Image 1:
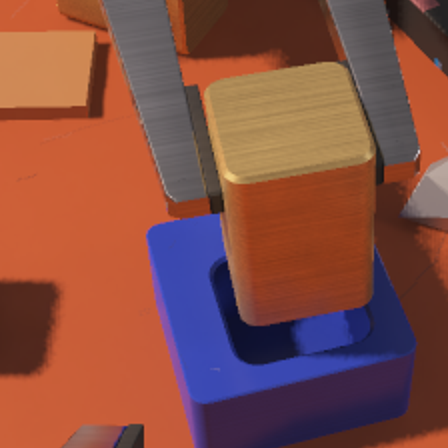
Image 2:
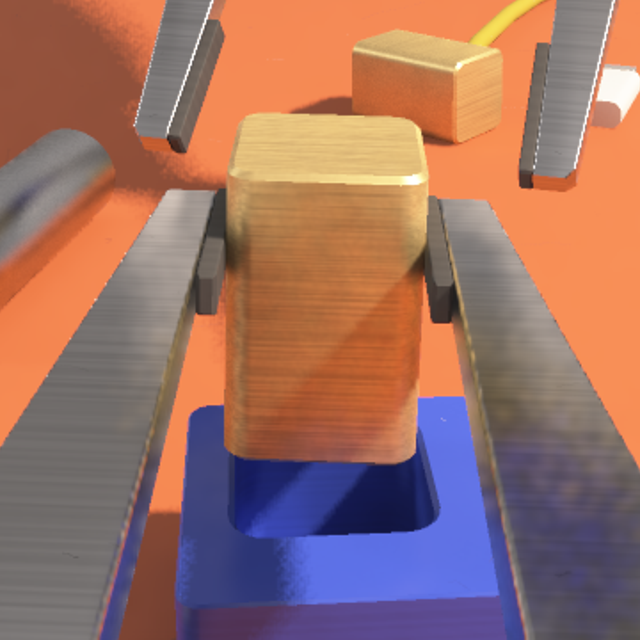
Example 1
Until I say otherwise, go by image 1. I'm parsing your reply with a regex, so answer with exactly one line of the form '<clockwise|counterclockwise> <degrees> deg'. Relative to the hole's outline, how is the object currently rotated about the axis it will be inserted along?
clockwise 4 deg
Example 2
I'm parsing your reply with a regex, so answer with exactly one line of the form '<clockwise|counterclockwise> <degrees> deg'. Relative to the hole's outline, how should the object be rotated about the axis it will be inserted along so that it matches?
counterclockwise 4 deg
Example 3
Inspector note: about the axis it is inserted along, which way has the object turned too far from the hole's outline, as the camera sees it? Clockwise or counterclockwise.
clockwise
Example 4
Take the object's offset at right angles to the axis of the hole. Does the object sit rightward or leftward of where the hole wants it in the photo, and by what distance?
Rightward, 1.2 mm
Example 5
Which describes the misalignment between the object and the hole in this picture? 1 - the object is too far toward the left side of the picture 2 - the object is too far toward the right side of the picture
2
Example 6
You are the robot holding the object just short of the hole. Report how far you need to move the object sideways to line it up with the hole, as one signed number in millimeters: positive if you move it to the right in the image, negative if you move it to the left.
-1.2 mm
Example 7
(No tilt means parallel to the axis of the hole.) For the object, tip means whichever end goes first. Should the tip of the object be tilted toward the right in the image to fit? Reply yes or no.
no
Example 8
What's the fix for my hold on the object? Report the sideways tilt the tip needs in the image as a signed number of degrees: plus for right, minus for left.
-2°
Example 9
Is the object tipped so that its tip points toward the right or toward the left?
Its tip points toward the right.
